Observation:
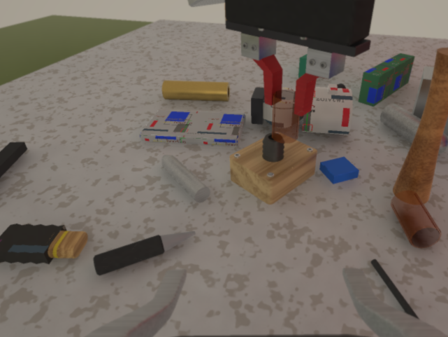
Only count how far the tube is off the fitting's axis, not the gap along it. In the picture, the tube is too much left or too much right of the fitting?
Too much right

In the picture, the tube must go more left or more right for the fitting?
More left
